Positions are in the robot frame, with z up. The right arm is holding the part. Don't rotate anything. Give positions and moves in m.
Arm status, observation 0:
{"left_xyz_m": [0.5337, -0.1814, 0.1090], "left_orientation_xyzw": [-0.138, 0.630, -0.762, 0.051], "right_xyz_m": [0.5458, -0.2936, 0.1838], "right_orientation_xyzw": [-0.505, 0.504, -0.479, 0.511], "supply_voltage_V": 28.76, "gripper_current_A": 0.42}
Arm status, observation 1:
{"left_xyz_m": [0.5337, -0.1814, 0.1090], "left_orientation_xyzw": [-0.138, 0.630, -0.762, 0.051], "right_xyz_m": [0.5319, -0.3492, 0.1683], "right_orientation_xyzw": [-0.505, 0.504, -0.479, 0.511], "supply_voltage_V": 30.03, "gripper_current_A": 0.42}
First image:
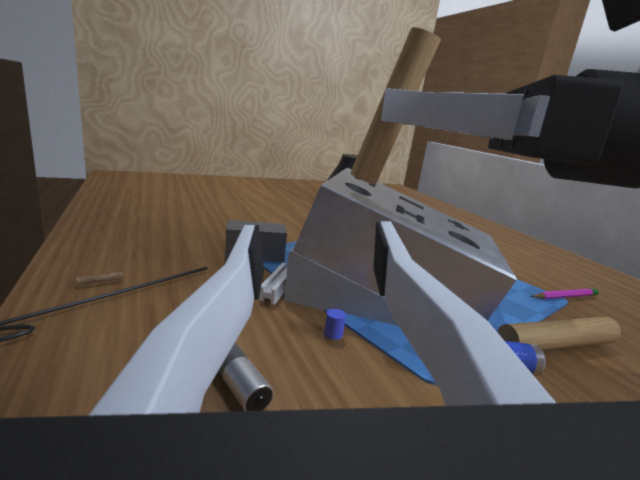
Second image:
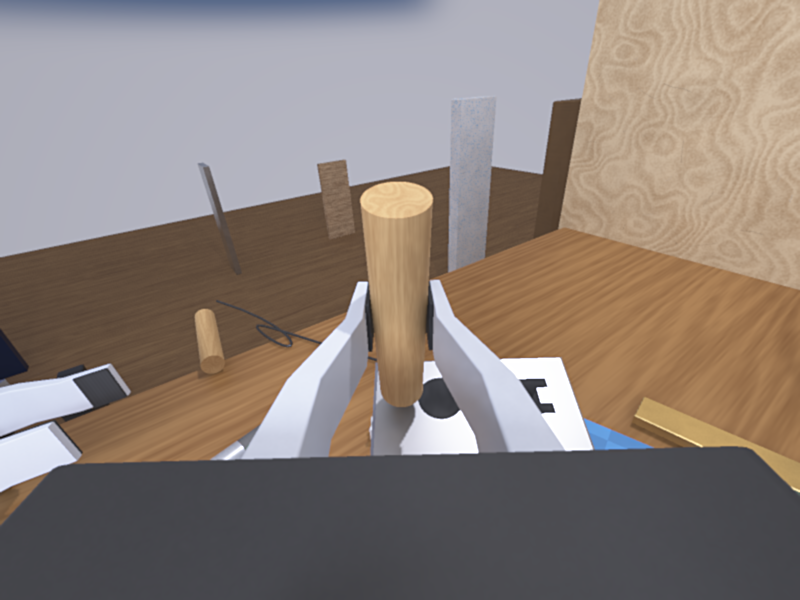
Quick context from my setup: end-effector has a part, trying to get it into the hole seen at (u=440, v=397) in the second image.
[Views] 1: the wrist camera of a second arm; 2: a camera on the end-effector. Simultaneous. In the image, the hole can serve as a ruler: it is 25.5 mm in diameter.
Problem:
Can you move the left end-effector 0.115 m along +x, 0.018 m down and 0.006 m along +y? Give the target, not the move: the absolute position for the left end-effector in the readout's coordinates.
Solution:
[0.6487, -0.1754, 0.0910]
